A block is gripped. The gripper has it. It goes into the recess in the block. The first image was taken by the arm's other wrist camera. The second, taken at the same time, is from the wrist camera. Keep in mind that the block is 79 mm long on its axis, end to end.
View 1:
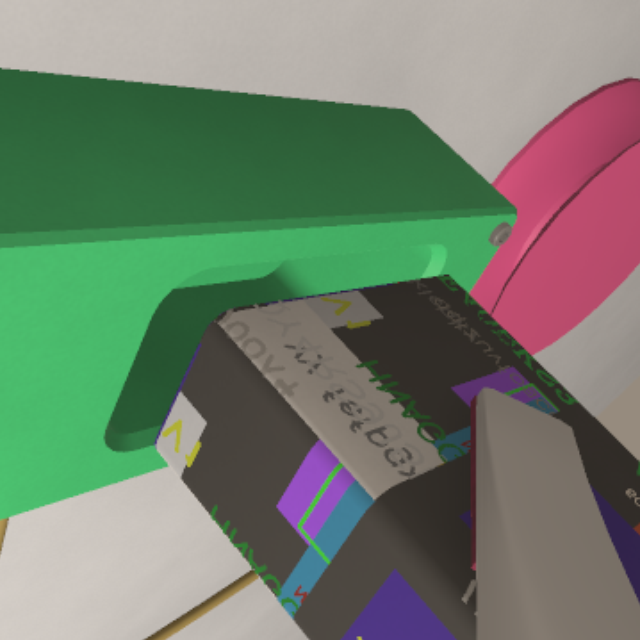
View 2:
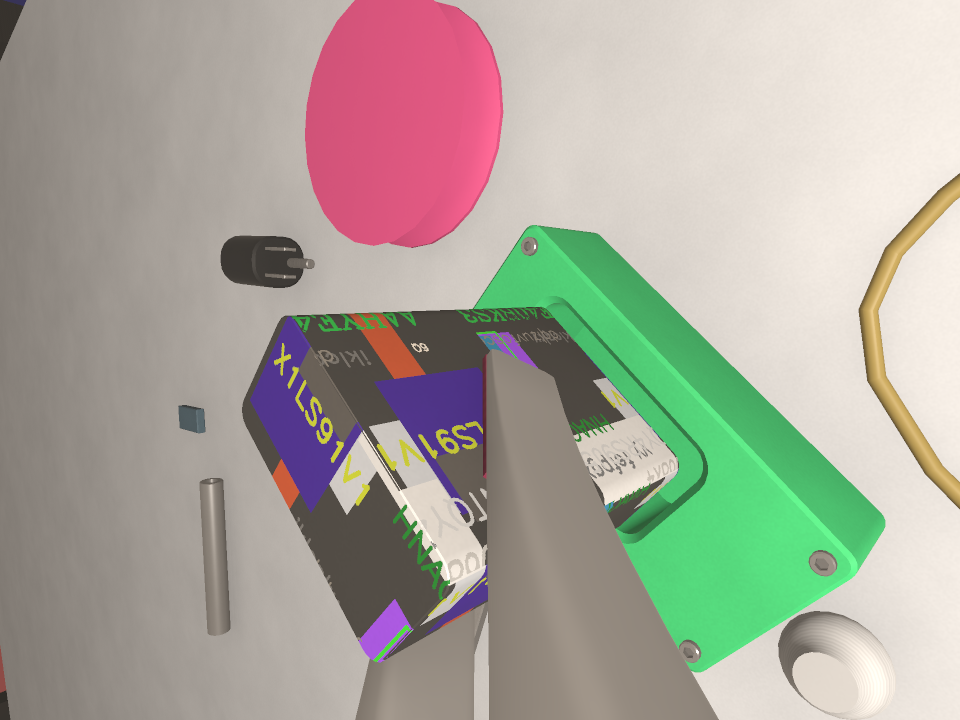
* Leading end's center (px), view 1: (318, 354)
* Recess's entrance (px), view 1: (296, 339)
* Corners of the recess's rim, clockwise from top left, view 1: (178, 281), (448, 250), (370, 376), (106, 451)
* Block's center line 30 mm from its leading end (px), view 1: (432, 478)
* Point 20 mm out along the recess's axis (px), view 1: (370, 420)
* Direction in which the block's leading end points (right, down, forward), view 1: [-0.67, -0.69, 0.28]
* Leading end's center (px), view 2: (574, 414)
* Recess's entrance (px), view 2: (586, 416)
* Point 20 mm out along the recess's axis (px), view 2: (543, 428)
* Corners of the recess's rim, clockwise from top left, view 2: (551, 294), (710, 469), (623, 545), (491, 375)
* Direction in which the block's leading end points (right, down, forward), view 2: [0.67, -0.08, 0.74]
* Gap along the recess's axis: 4 mm
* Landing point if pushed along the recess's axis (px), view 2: (582, 412)
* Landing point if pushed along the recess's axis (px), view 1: (303, 337)
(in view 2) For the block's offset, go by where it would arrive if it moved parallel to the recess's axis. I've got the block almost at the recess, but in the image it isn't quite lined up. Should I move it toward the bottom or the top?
bottom
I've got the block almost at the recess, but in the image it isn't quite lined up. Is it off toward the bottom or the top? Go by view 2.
top
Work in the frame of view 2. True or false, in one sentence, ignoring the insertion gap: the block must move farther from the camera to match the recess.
False, it must not move farther from the camera.
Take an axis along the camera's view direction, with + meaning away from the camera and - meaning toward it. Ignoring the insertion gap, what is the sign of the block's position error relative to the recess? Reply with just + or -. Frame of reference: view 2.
+
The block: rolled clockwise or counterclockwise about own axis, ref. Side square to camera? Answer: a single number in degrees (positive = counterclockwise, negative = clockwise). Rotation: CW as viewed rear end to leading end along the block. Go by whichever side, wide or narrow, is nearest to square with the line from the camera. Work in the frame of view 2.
28.1
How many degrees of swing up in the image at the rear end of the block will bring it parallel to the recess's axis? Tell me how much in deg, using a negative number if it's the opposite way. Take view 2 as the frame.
0.0
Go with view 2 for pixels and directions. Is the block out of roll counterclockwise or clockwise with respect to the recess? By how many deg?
0.0 degrees
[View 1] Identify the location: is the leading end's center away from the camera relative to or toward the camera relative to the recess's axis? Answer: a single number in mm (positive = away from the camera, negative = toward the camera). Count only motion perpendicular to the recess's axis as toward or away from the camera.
1
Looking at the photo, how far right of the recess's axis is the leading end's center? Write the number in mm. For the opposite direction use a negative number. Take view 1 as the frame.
1
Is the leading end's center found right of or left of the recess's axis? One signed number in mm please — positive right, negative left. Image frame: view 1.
1
